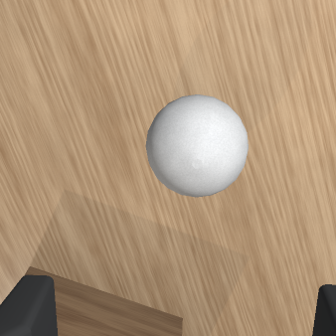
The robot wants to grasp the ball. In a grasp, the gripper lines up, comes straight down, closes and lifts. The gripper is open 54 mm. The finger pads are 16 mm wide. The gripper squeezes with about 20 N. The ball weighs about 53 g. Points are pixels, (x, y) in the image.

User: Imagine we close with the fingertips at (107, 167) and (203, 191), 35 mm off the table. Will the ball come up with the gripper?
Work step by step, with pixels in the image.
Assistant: Way in: a finger hits the ball at (209, 189).
Answer: No.
